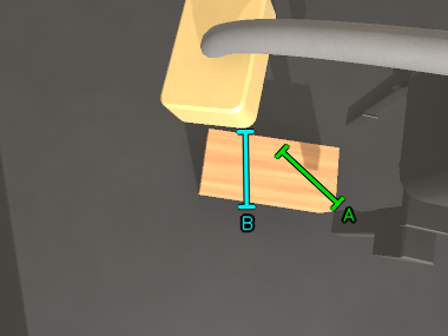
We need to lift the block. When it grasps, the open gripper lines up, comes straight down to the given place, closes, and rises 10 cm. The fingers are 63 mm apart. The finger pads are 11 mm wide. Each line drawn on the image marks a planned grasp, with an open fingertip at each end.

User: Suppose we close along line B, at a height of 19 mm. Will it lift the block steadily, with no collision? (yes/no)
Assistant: yes
